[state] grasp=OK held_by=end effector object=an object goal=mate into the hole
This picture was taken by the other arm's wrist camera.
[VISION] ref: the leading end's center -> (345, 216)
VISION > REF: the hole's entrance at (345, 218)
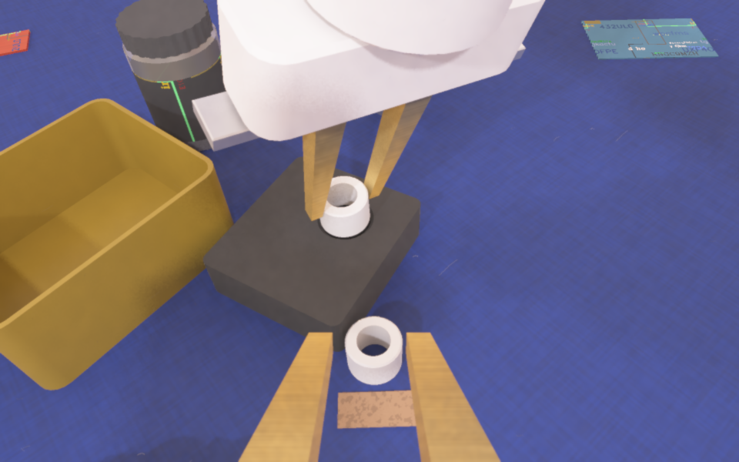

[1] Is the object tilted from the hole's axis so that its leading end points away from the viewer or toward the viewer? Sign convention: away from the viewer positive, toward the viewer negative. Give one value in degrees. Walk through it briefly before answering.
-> Leading end at (345, 216)
10 mm back along its center line: (343, 204)
If it were straight, that would be at (343, 202)
The difference has a component of 1.3 px toward the viewer
At about 1.49 px/mm, that's 1.3 / 1.49 = 0.9 mm
Its tail end leans asin(0.9 / 10) = 5° that way, so its leading end points away from the viewer
So: +5
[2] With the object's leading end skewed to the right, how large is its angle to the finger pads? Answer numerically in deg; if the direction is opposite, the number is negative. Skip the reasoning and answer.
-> +9
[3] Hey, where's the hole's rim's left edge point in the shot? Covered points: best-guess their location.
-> (320, 220)
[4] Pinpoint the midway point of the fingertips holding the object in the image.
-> (342, 203)
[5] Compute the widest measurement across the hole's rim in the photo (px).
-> 50 px
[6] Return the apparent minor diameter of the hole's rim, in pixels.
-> 37 px
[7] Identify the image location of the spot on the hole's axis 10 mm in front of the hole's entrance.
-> (344, 204)
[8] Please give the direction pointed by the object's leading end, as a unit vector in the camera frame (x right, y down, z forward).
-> [0.05, 0.57, 0.82]
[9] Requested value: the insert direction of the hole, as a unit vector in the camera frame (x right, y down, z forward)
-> [0.04, 0.64, 0.76]
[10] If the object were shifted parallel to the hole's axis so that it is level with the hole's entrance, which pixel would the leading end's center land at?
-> (345, 218)
